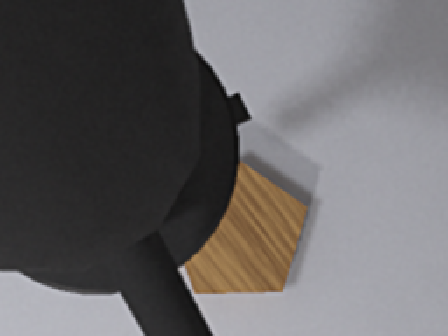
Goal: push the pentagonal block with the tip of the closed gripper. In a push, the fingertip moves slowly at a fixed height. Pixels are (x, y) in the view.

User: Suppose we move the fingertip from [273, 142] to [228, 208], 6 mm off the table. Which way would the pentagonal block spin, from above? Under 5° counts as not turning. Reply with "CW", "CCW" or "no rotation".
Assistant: CCW
